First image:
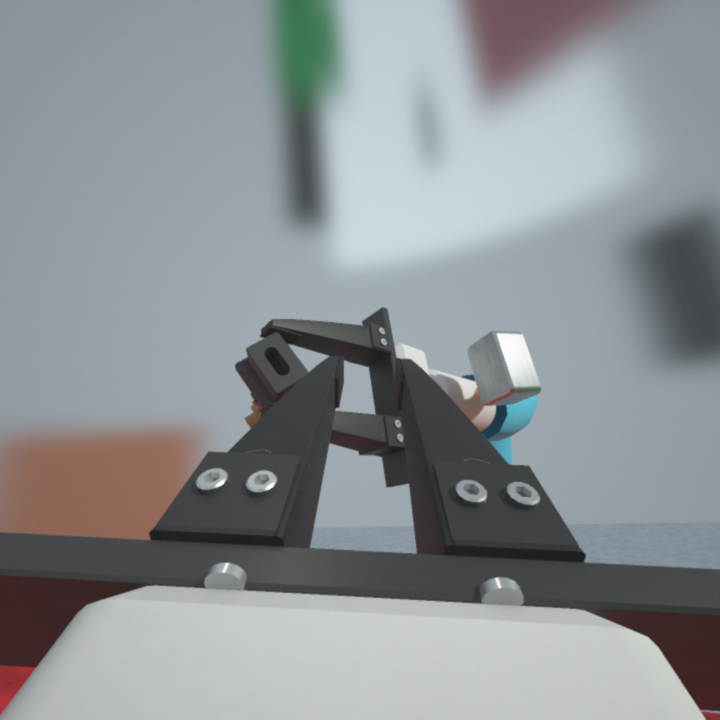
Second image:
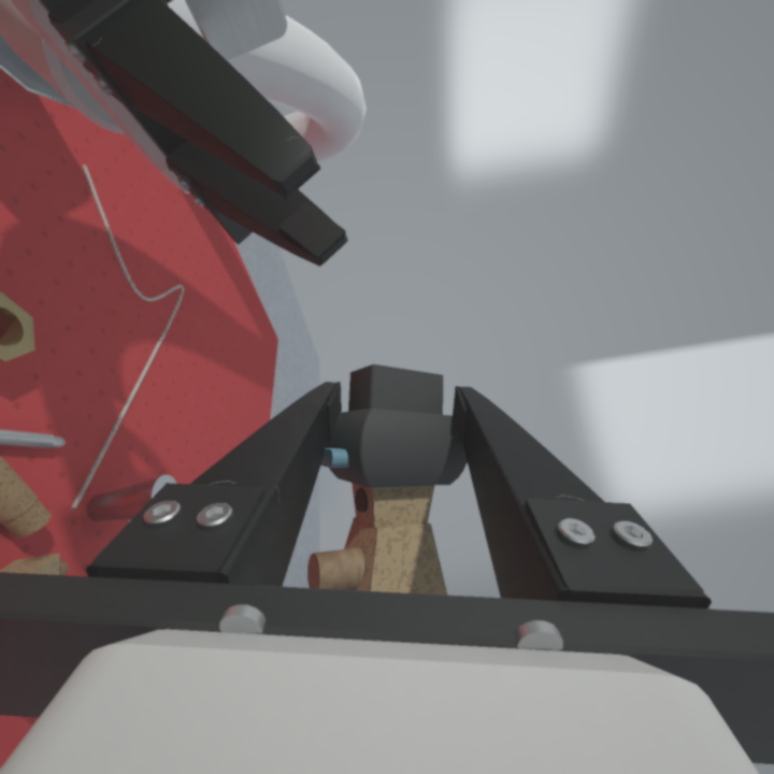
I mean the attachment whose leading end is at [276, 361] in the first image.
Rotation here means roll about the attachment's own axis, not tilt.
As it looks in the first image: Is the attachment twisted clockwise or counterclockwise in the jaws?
Counterclockwise

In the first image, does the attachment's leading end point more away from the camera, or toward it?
Toward
